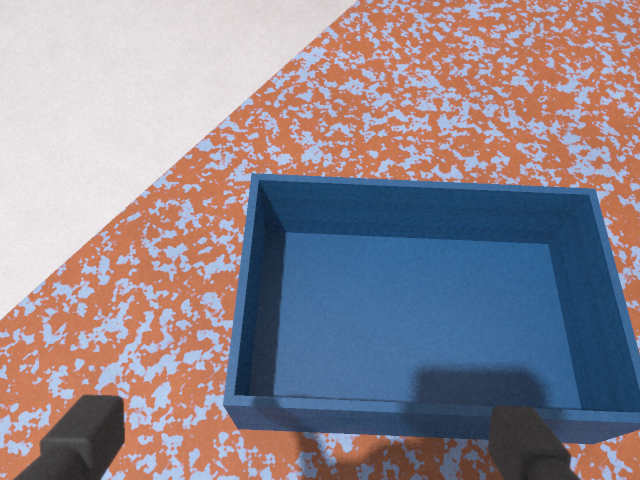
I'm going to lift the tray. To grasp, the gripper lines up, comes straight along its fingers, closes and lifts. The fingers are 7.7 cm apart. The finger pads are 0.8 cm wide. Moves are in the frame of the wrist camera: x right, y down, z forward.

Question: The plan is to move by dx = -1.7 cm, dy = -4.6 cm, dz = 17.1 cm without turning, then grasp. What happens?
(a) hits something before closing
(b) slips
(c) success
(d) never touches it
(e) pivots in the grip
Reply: c

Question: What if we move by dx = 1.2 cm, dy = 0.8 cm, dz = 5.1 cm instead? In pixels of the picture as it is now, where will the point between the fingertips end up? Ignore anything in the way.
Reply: (349, 391)
